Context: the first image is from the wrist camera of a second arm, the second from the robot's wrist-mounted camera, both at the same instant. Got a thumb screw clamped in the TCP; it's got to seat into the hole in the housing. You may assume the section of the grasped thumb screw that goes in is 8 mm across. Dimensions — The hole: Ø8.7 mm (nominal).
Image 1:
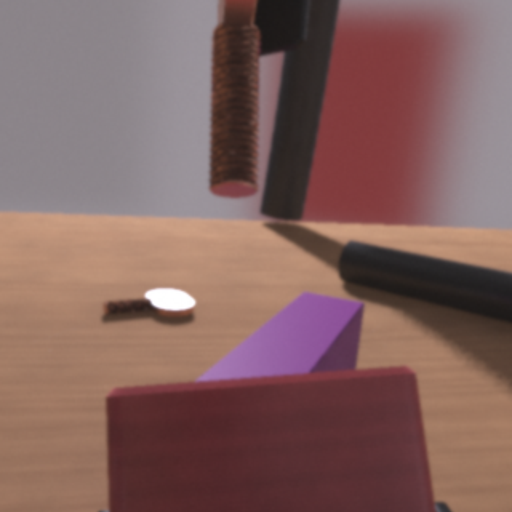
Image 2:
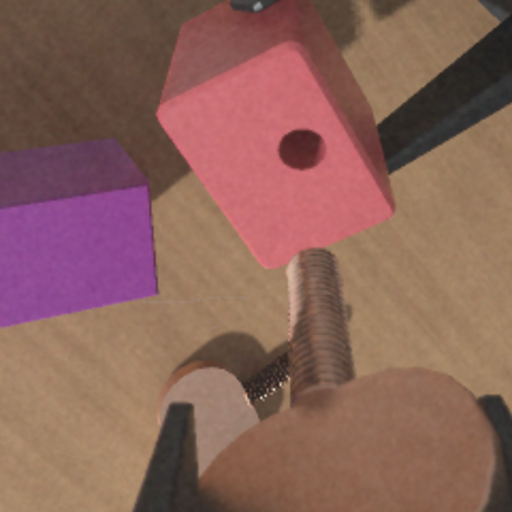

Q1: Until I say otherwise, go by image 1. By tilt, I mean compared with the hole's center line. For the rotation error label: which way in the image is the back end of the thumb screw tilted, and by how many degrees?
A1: Right, 5.2°
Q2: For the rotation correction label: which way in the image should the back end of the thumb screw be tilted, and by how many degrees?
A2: Left, 5.2°
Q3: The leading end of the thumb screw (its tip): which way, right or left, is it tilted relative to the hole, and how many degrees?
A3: Left, 5.2°
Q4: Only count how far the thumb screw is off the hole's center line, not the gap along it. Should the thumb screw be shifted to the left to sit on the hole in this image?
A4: No
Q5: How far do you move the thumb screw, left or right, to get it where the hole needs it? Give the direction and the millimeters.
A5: 2.6 mm right
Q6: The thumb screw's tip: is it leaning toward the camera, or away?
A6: away
